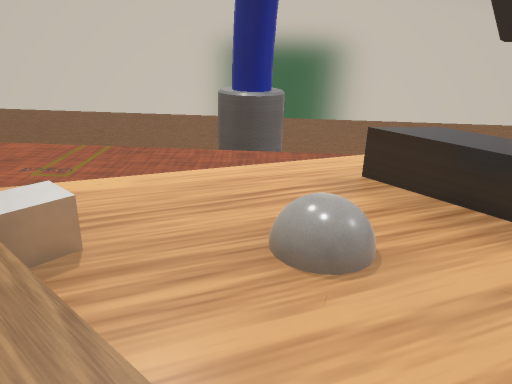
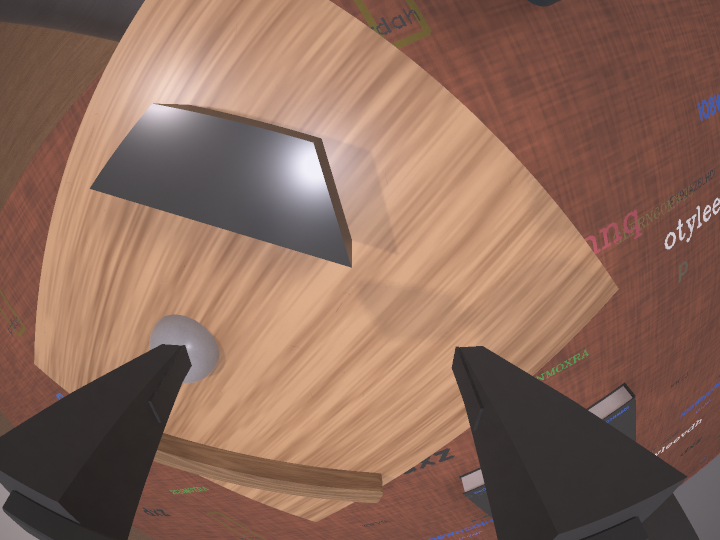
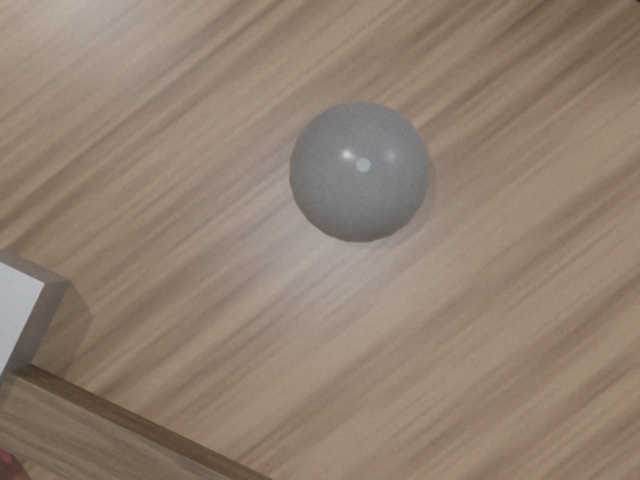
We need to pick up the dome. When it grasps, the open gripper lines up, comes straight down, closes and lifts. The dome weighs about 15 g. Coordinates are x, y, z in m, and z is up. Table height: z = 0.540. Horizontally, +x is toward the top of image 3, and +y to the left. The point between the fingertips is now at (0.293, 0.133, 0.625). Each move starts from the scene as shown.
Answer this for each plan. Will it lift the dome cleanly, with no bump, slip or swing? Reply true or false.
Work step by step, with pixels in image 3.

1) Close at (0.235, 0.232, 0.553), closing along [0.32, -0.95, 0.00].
Open fingertips: (268, 269) and (494, 193)
Their height above the table: 0.013 m
Way in: clear.
The fingers overlap it by 0.002 m from their tips.
They meet a corner or a slope.
That's too steep for friction to hold.
Answer: false

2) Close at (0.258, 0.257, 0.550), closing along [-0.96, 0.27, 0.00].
Open fingertips: (271, 271) and (333, 46)
Their height above the table: 0.010 m
Way in: clear.
The fingers overlap it by 0.008 m from their tips.
They meet a corner or a slope.
That's too steep for friction to hold.
Answer: false
